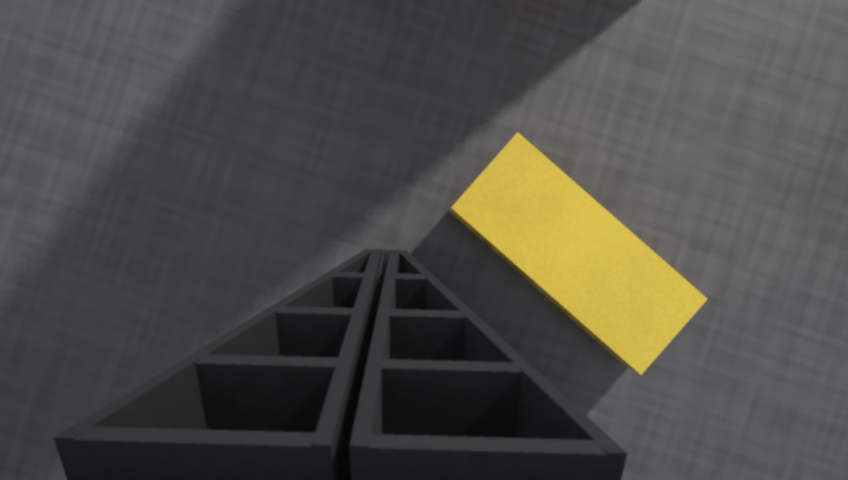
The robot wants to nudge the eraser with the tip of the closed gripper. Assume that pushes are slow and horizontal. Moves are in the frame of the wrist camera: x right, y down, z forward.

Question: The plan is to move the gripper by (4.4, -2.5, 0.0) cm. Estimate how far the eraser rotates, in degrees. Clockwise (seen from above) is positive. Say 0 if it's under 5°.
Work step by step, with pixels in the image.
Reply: The push goes from (386, 285) to (588, 171).
In the image, it goes mostly right.
The center of mass is at (572, 252).
The push's line passes above the center of mass.
Pushing right, above the center of mass, turns it clockwise.
Answer: 48

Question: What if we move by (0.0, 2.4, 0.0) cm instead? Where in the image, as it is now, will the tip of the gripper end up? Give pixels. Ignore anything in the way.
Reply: (386, 397)
